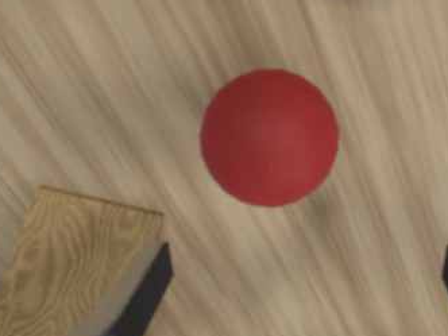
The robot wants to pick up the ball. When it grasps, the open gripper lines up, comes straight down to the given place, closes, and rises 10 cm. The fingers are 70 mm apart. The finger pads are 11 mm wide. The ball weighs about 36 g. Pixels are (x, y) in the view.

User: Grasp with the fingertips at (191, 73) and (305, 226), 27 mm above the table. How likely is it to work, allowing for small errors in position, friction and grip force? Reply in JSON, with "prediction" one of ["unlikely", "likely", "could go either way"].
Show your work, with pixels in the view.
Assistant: Way in: clear.
The fingers overlap it by 21 mm from their tips.
Width at the pads: 46 mm
Once gripped, the pads press on it about 15° from head-on.
Weight: about 36 g
Center of mass: (270, 137), 8 mm horizontally from the middle of where it's gripped
The pads can hold that.
Answer: {"prediction": "likely"}
